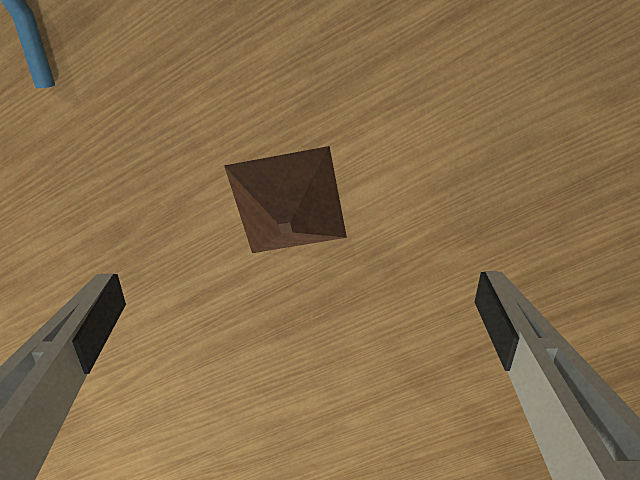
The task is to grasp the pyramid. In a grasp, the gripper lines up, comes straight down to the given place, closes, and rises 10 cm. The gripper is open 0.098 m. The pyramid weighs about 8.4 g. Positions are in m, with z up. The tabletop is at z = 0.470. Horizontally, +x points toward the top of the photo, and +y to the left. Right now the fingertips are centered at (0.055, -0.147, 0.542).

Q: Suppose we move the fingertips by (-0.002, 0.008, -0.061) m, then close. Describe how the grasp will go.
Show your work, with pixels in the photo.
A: Open fingertips: (157, 197) and (409, 196)
Their height above the table: 0.011 m
Way in: clear.
The fingers overlap it by 0.010 m from their tips.
They meet a corner or a slope.
That's too steep for friction to hold.
Answer: It slips out of the fingers as they lift.

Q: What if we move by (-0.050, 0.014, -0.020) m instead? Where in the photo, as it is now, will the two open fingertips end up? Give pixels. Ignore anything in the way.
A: (134, 364) and (400, 363)

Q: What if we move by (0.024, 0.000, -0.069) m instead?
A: (173, 124) and (434, 123)

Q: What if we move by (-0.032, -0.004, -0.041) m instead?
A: (188, 288) and (443, 287)

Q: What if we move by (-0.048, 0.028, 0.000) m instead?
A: (67, 405) and (365, 403)

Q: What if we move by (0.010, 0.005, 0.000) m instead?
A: (97, 259) and (466, 257)

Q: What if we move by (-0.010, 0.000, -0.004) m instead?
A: (134, 307) and (467, 305)

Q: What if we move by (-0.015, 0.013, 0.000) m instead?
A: (88, 330) and (423, 328)
